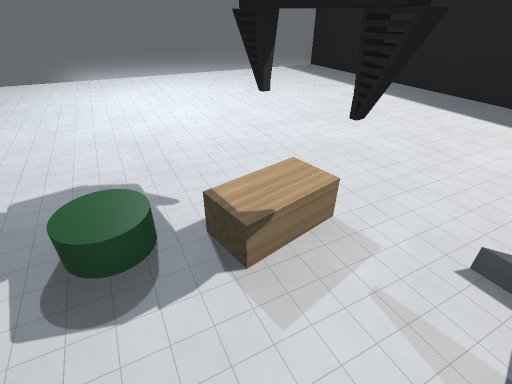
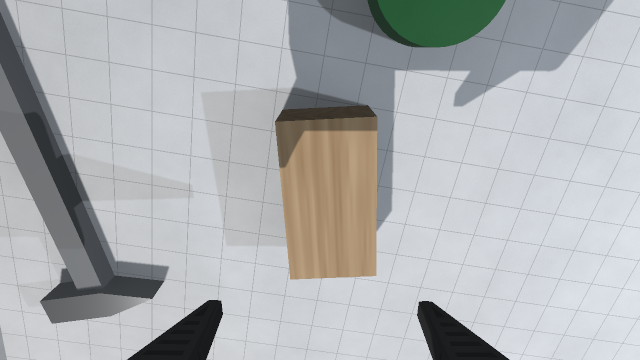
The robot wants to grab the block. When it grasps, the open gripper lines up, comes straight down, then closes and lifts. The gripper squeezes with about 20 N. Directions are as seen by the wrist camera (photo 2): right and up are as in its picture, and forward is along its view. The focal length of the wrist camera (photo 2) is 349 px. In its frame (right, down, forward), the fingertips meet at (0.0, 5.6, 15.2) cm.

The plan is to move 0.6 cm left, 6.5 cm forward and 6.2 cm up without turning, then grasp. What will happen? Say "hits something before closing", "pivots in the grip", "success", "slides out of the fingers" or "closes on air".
success
